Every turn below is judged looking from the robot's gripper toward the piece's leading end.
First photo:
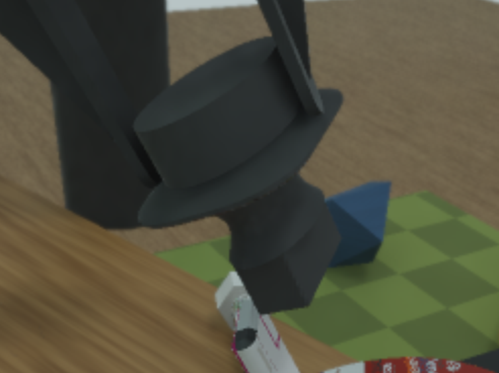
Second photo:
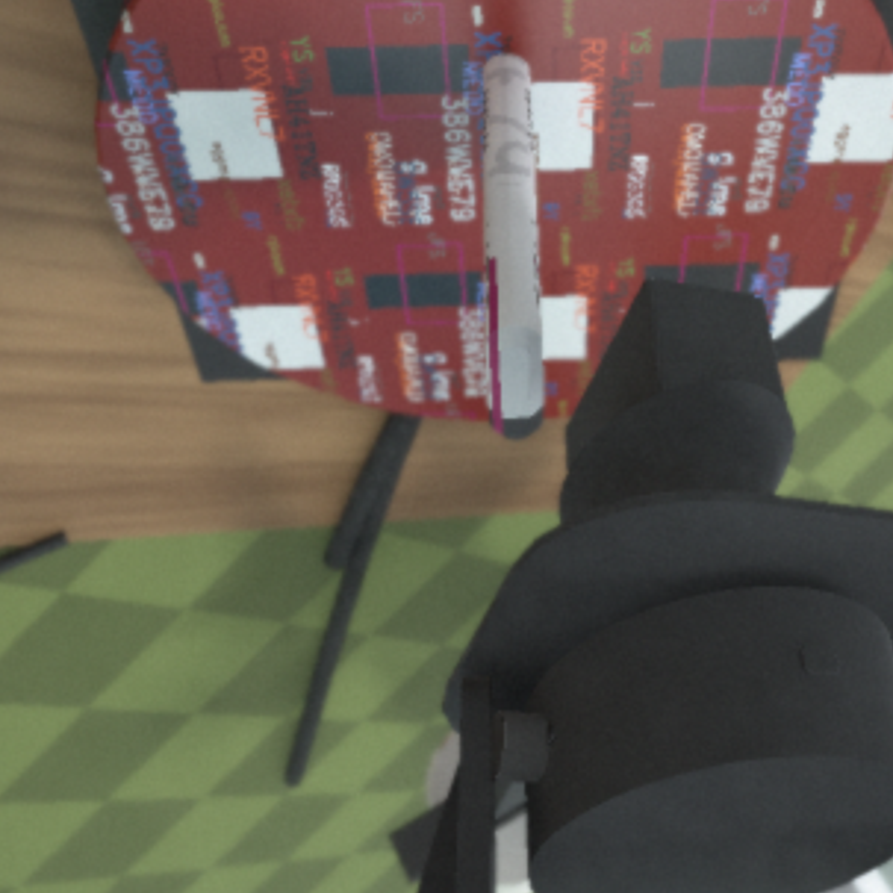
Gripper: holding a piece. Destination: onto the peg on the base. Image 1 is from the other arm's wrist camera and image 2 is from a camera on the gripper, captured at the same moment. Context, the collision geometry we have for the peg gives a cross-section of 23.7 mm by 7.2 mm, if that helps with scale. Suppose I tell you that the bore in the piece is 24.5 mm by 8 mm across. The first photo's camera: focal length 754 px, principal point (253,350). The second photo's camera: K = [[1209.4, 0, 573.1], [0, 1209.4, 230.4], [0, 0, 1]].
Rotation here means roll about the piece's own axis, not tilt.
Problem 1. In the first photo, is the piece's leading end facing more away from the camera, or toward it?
Away
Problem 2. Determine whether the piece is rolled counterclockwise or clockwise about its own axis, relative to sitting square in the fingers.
Clockwise
